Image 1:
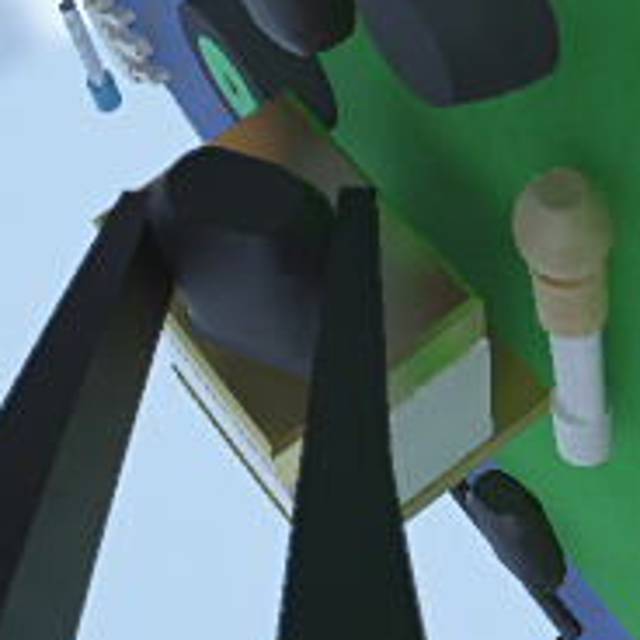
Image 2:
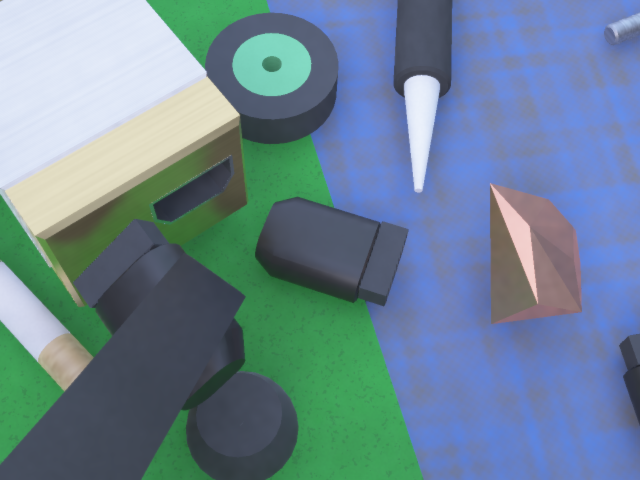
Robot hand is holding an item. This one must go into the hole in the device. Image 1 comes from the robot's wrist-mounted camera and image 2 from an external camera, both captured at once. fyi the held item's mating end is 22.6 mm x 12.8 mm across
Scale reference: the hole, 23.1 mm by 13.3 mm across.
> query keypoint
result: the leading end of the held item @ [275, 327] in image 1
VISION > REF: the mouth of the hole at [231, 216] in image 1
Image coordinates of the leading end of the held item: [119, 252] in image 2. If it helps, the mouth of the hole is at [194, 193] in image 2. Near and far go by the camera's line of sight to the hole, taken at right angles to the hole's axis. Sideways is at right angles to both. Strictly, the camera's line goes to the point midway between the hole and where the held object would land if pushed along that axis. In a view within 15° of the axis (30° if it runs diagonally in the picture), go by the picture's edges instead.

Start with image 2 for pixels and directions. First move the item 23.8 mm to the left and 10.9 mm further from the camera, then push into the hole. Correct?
No. That move goes the wrong way. Tilt the item's back end 2° nearer to the camera, pivoting on its leading end. Twist it 31° clockwise, as seen from its back end. Move the item 23.8 mm to the right and 10.9 mm further from the camera. Then push it straight in.

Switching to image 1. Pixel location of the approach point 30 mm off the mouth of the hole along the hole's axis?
[193, 119]

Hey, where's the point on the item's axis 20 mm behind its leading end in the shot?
[256, 266]

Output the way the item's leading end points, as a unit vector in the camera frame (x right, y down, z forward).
[0.00, 0.53, 0.85]

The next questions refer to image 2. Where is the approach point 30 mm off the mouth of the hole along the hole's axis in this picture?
[260, 278]

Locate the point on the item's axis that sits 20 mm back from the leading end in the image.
[164, 315]

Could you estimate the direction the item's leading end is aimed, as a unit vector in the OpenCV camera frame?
[-0.60, -0.73, 0.31]

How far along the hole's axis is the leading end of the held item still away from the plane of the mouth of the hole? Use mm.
6.7 mm

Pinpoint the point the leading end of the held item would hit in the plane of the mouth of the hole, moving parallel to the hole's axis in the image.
[104, 232]

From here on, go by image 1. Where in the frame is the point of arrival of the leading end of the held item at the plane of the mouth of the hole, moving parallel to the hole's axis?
[282, 344]

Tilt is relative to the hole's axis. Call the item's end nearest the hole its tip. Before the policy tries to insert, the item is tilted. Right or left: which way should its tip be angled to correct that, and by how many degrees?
Right, 2 degrees

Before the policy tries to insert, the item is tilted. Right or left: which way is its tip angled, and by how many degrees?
Left, 2 degrees
